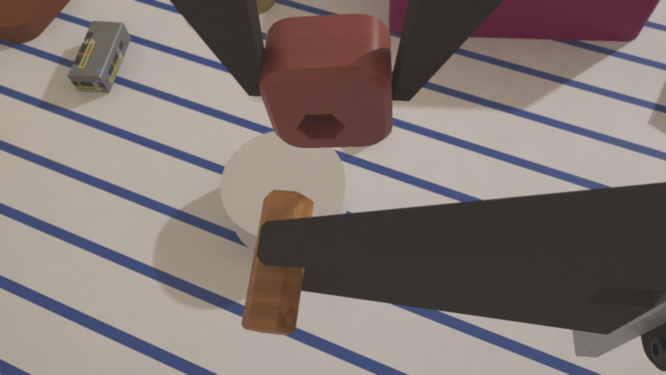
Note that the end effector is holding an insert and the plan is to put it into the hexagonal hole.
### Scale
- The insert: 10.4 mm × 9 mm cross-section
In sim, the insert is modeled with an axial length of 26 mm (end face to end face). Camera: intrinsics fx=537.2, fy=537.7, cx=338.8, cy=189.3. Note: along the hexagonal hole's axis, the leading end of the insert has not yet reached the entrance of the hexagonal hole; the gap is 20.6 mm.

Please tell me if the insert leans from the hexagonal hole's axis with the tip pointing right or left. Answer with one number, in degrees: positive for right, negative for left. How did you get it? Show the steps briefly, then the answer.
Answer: Tip at [289, 197]
20 mm back along its center line: [273, 296]
If it were straight, that would be at [280, 293]
The difference has a component of 7.5 px left
At about 5.42 px/mm, that's 7.5 / 5.42 = 1.4 mm
Its back end leans asin(1.4 / 20) = 4° that way, so its tip points right
Answer: 4
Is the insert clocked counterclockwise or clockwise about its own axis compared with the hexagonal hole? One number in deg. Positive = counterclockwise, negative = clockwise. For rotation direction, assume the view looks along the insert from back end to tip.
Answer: 1
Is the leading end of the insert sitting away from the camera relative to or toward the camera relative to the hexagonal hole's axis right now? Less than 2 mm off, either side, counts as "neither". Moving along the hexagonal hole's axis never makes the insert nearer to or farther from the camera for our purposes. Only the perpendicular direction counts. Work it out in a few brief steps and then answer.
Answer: Tip at [289, 197], hexagonal hole at [321, 127]
Gap along the axis ≈ 20.6 mm
Pushed straight in, it lands at [297, 114]
Its miss has a component of 11.5 px toward the camera
Scale that way ≈ 2.65 px/mm
Offset = 11.5 / 2.65 = 4.3 mm
Answer: Toward
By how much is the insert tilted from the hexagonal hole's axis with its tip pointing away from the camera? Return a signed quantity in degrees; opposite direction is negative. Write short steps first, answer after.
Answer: If it were straight, the insert would be seen about 62° from end-on
It's seen about 72° from end-on
Its back end leans 72 - 62 = 10° away from the camera, so its tip points toward the camera
Answer: -10
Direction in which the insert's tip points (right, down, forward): [0.12, -0.93, 0.34]
